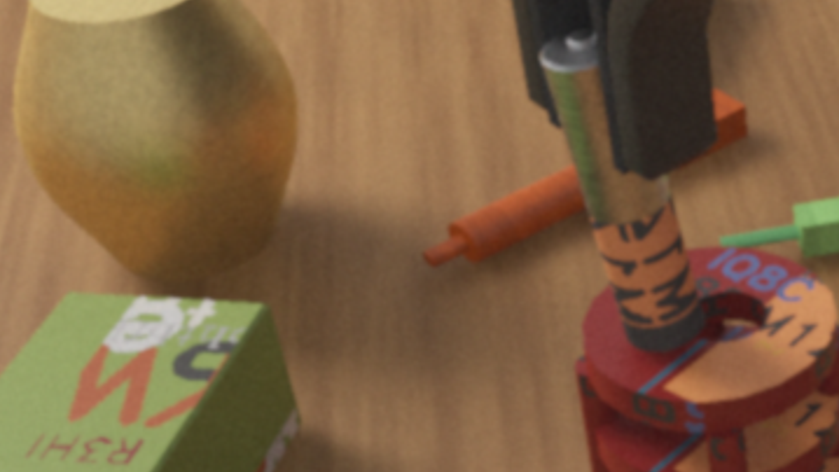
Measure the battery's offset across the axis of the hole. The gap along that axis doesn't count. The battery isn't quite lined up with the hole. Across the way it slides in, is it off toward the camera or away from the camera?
toward
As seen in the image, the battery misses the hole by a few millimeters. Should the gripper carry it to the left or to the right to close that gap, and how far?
To the right, 8 mm
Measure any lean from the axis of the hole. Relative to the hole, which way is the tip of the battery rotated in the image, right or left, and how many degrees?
Right, 7 degrees
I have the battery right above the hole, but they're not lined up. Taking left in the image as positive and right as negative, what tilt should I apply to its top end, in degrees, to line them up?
-7°
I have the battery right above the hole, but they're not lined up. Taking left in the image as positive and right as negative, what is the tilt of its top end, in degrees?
7°
